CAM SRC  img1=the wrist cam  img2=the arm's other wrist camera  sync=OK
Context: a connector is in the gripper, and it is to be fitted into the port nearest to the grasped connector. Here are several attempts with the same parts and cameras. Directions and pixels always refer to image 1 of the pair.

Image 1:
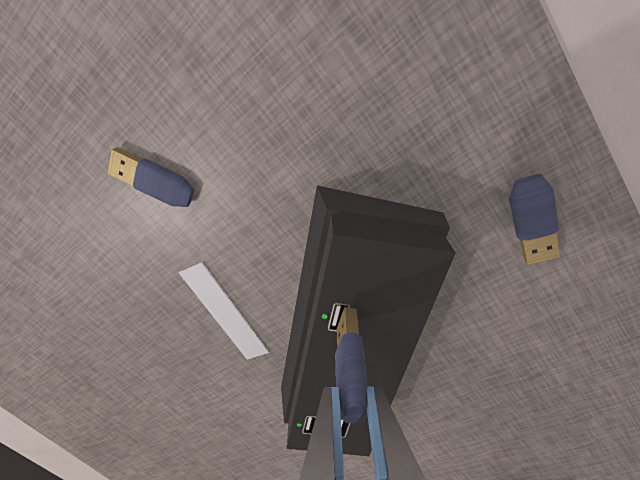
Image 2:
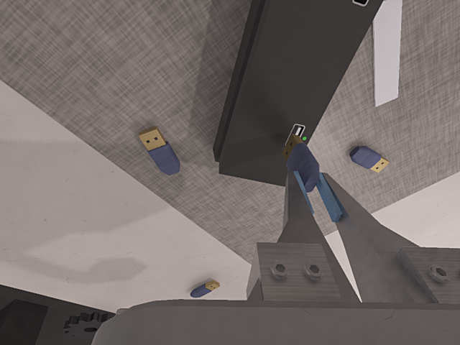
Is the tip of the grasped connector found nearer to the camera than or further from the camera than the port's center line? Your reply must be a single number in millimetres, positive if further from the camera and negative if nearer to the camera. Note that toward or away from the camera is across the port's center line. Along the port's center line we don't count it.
-3
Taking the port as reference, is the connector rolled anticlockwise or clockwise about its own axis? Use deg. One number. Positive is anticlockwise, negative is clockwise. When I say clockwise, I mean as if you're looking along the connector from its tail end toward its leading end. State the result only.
-2
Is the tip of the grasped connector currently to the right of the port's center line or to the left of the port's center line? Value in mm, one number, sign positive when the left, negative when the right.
-3
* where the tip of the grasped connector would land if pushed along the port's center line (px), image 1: [345, 311]
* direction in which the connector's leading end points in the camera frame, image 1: [0.01, -0.57, 0.82]
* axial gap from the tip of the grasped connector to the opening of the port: 4 mm

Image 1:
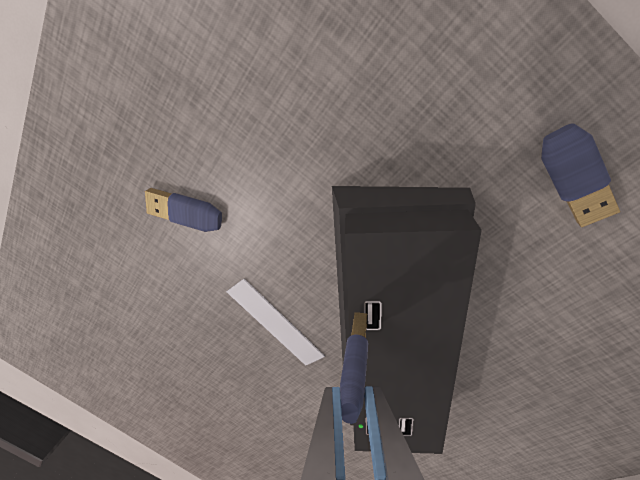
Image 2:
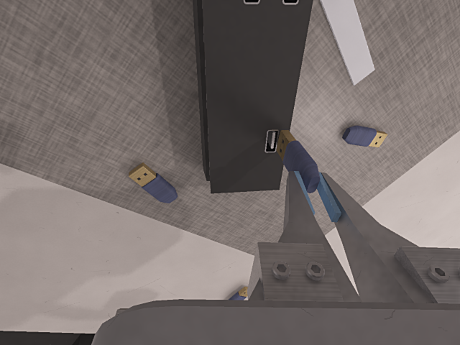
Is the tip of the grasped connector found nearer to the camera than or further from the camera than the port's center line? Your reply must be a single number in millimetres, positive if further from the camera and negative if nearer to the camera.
+2
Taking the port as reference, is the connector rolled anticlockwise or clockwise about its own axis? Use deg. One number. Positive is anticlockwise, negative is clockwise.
-3
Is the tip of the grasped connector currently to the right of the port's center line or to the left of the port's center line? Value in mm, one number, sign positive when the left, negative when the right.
+5
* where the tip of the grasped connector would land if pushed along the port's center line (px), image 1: [360, 320]
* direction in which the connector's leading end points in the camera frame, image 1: [0.18, -0.49, 0.85]
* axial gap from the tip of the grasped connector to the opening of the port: 3 mm
